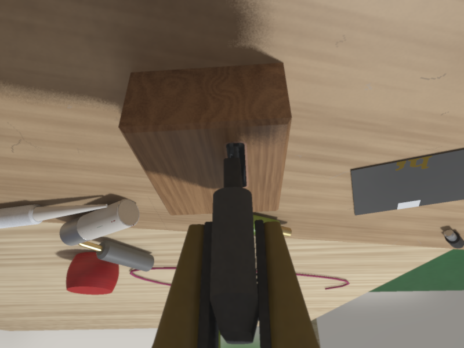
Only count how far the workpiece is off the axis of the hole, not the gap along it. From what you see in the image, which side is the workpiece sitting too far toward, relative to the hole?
The left
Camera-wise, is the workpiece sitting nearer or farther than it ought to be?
farther
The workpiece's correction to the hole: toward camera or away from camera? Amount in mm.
Toward camera, 2.7 mm.
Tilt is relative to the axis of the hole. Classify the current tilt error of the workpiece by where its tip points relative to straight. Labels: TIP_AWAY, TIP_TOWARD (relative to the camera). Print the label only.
TIP_AWAY
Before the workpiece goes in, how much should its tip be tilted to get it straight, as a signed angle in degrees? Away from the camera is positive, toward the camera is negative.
-4°
